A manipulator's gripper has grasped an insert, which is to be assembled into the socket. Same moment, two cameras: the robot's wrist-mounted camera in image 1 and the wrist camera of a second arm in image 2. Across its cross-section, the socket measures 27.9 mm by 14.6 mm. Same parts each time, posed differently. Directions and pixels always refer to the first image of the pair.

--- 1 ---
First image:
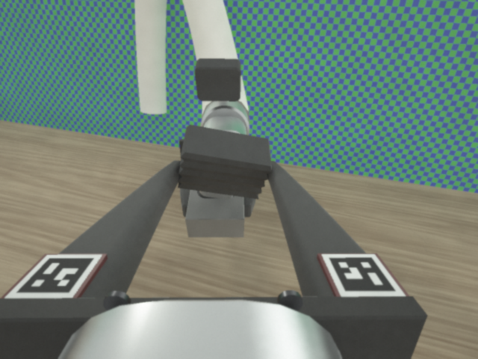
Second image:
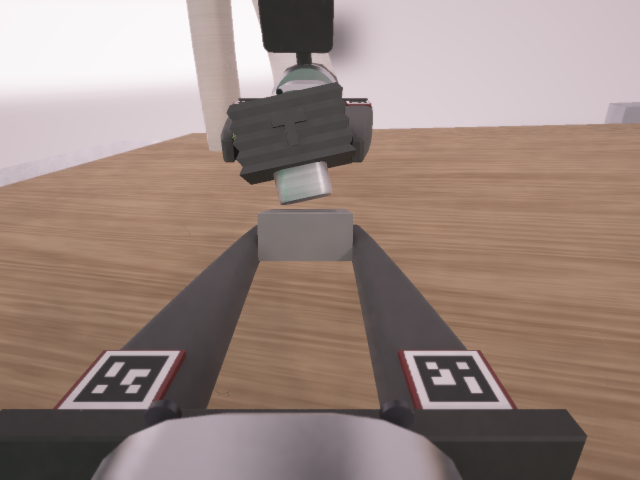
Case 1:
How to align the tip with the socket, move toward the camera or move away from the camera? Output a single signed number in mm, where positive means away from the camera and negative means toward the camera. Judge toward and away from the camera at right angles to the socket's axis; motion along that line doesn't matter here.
5.4
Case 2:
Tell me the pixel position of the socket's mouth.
(217, 191)
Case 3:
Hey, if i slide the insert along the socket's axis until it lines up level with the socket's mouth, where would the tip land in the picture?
(216, 196)
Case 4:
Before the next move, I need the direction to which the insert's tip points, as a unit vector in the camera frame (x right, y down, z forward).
[-0.23, 0.62, 0.75]

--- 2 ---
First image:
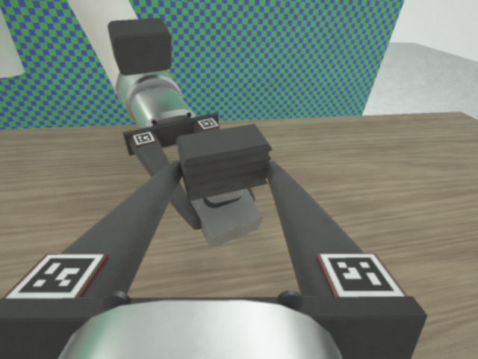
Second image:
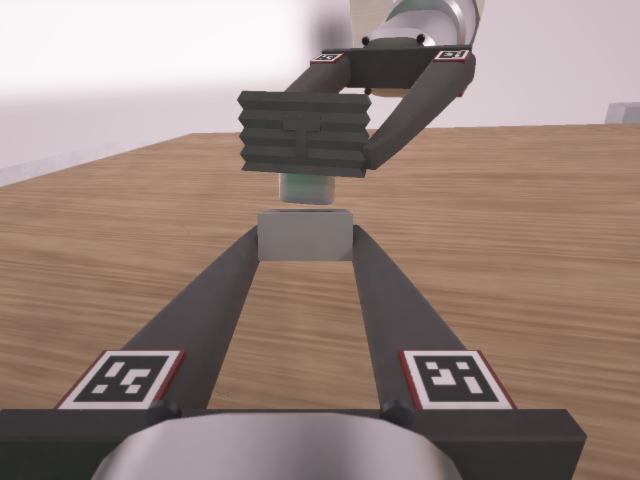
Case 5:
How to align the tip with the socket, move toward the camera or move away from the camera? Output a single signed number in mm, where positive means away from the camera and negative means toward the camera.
2.0
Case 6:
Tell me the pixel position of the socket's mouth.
(222, 195)
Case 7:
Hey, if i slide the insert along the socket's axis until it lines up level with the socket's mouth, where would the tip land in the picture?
(224, 198)
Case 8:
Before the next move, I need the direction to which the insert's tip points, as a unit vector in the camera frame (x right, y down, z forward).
[-0.02, 0.74, 0.67]

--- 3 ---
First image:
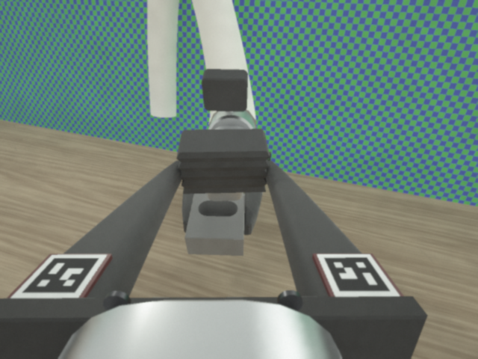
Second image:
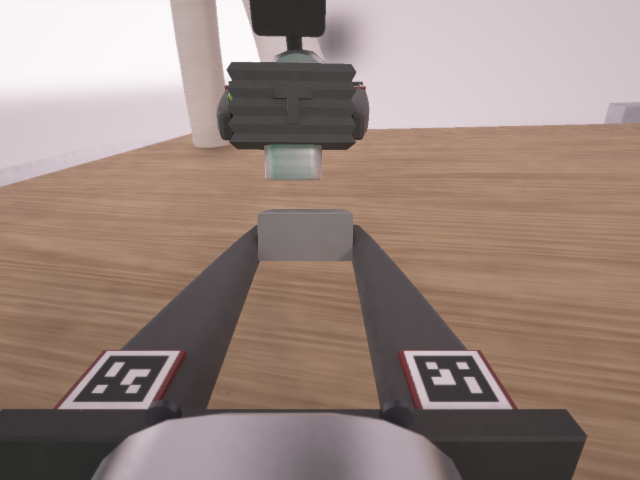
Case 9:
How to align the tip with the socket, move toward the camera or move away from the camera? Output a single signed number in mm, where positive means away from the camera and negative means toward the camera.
0.6
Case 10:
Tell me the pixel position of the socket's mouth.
(217, 208)
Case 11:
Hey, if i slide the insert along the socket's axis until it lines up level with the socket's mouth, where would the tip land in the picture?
(225, 208)
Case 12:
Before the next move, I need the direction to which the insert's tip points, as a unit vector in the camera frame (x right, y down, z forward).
[-0.02, 0.74, 0.67]

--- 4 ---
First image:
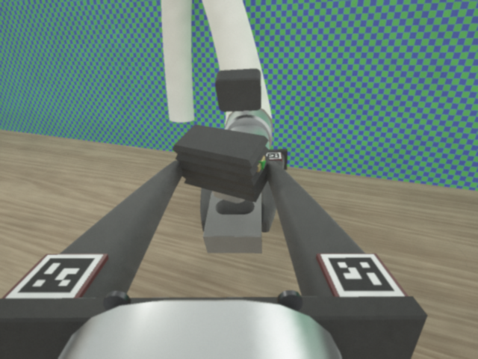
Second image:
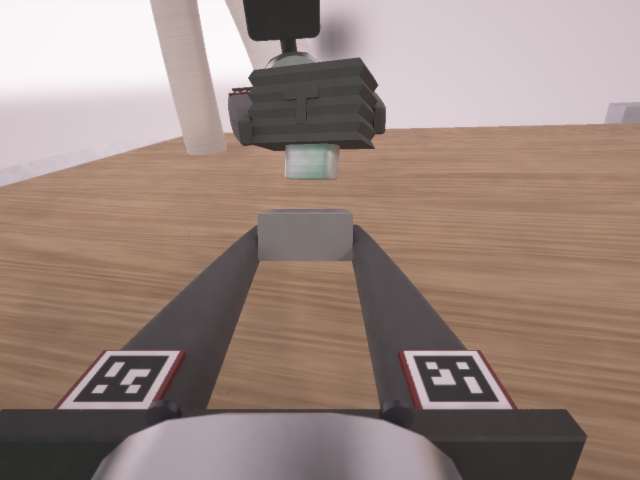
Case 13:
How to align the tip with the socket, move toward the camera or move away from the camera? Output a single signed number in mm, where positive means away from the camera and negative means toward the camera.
1.3
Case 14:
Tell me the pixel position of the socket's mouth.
(234, 206)
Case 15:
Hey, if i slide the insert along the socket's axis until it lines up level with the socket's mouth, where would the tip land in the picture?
(231, 208)
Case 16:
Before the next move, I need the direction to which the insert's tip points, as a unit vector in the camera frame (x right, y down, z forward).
[0.11, 0.73, 0.68]

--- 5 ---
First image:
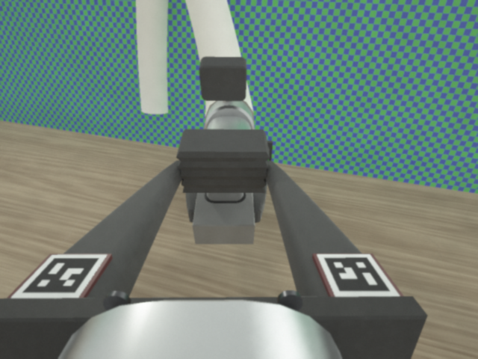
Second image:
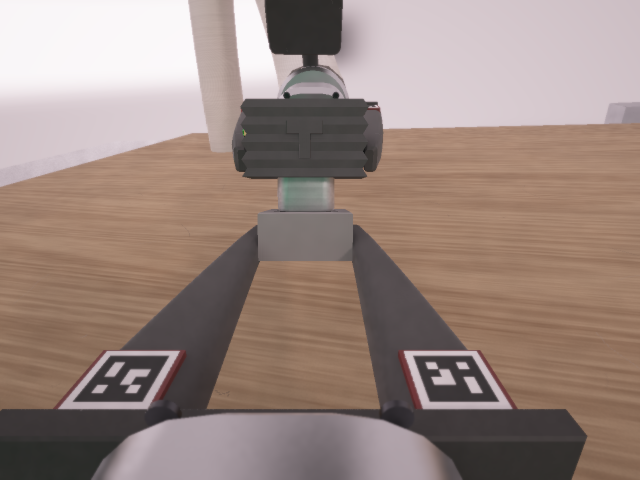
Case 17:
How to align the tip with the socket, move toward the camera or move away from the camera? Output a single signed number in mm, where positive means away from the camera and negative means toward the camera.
0.0
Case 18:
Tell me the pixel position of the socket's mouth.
(225, 195)
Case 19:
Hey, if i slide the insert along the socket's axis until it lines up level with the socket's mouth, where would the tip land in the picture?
(225, 195)
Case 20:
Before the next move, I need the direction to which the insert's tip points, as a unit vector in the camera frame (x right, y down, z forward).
[-0.02, 0.74, 0.67]
